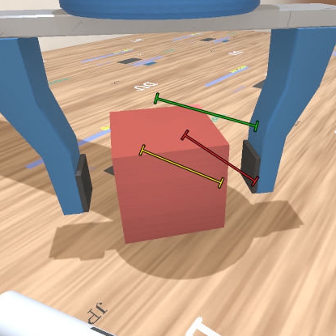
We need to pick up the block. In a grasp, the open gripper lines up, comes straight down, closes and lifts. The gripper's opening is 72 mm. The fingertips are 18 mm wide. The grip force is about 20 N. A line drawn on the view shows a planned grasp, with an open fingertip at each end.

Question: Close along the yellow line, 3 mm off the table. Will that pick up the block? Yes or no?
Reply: No
